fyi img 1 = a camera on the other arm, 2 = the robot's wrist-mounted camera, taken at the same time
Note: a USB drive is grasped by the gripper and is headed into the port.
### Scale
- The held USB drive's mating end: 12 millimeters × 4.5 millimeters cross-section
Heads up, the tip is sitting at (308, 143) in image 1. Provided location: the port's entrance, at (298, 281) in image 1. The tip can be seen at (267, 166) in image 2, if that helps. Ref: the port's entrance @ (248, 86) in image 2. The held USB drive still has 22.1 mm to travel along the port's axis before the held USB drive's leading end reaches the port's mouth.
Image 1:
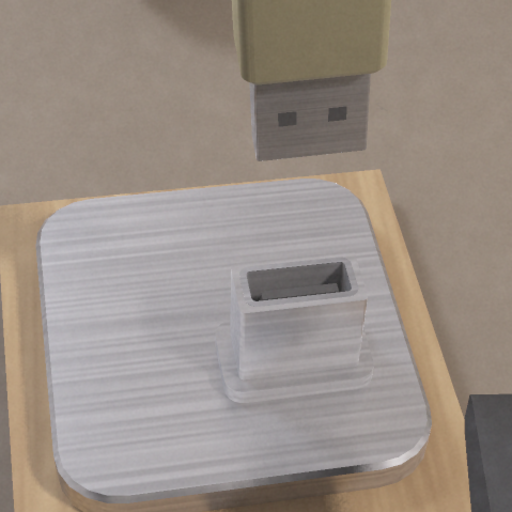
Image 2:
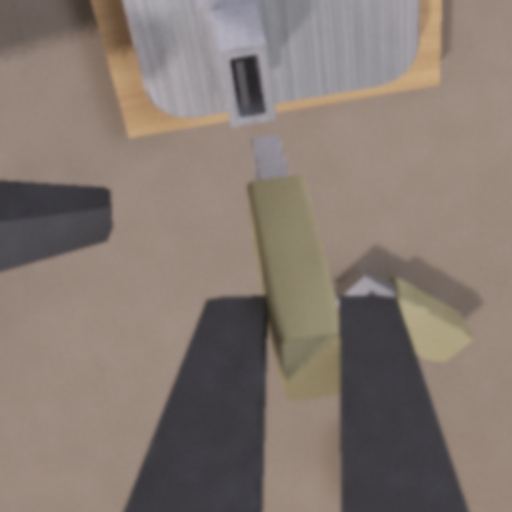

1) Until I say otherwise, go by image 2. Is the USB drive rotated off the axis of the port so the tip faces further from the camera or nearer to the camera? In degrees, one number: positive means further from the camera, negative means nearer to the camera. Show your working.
If it were straight, the USB drive would be seen about 40° from end-on
It's seen about 37° from end-on
Its rear end leans 40 - 37 = 3° nearer to the camera, so its tip points further from the camera
Final answer: 3
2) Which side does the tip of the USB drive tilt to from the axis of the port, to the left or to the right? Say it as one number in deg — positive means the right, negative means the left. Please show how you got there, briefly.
Tip at (267, 166)
30 mm back along its center line: (296, 295)
If it were straight, that would be at (301, 302)
The difference has a component of 3.4 px to the left
At about 7.22 px/mm, that's 3.4 / 7.22 = 0.5 mm
Its rear end leans asin(0.5 / 30) = 1° that way, so its tip points to the right
Final answer: 1
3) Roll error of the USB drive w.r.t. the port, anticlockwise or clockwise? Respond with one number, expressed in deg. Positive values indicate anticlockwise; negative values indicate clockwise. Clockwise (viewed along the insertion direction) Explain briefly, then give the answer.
Across its tip, its midline runs from (253, 168) to (281, 164)
Matched to the port, that would run from (253, 169) to (281, 164)
So it's rolled about 2° clockwise
Final answer: -2
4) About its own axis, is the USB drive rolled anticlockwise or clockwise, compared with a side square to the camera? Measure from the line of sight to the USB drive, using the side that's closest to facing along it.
clockwise
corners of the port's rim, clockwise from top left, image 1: (245, 272), (343, 261), (352, 291), (252, 302)
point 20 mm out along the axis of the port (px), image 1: (307, 157)
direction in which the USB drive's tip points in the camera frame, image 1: [0.01, 0.57, 0.82]
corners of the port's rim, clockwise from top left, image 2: (229, 58), (258, 53), (266, 113), (239, 118)
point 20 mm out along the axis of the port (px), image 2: (266, 158)
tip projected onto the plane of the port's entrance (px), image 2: (248, 86)
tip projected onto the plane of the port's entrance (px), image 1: (298, 282)
